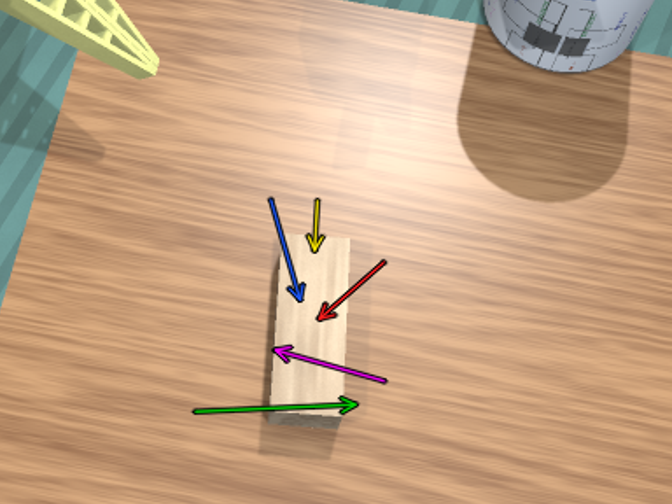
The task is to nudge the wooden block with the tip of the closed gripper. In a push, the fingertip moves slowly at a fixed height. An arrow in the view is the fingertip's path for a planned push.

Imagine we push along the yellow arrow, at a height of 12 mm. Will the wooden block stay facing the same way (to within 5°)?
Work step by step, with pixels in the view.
The push goes from (317, 200) to (314, 250).
In the view, it goes mostly down.
The center of mass is at (309, 329).
The push's line passes through the center of mass.
Pushing down, through the center of mass, slides it with almost no turn.
Answer: Yes
